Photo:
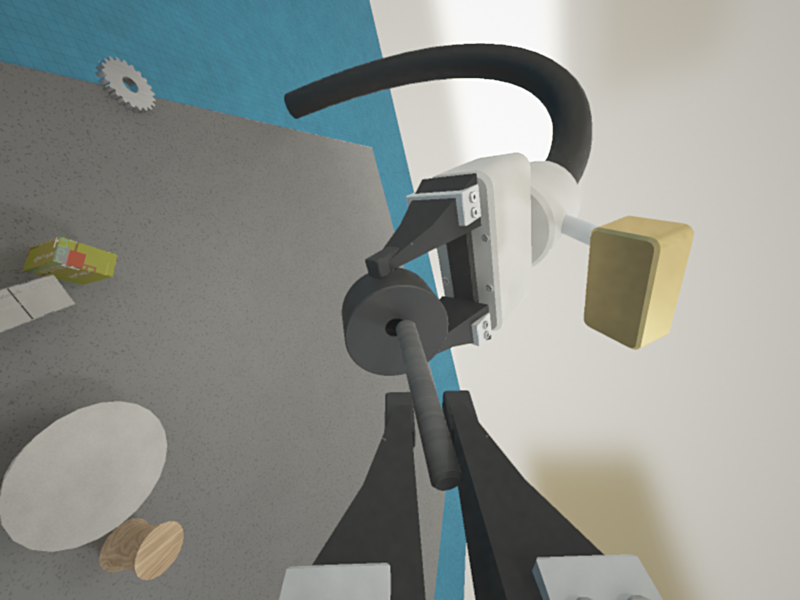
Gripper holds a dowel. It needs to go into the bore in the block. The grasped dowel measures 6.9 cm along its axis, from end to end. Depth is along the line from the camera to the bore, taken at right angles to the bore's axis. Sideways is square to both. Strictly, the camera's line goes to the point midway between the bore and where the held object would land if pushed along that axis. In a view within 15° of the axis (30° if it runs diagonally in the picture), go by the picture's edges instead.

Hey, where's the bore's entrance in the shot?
x=395, y=327

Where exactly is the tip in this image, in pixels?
x=405, y=326

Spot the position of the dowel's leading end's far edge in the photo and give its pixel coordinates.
x=407, y=332

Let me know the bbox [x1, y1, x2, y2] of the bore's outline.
[385, 318, 405, 336]

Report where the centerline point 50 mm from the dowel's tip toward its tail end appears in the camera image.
x=431, y=421

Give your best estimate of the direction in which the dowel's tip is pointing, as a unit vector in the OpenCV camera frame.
[-0.15, -0.54, 0.83]

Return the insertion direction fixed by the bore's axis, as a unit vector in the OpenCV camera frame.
[-0.23, -0.43, 0.87]

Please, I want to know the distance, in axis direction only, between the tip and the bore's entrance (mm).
2.2 mm

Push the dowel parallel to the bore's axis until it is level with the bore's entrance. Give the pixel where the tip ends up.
x=404, y=324

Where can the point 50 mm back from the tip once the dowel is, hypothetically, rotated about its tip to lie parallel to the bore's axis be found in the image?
x=443, y=407

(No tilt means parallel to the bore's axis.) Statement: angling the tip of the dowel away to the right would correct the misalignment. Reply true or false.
false

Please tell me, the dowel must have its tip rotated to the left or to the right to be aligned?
To the left.

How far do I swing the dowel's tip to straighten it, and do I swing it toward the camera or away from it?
5°, away from the camera

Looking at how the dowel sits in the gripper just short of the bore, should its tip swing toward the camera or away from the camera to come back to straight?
Its tip should swing 5° away from the camera.

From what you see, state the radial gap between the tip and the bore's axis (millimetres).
4.4 mm
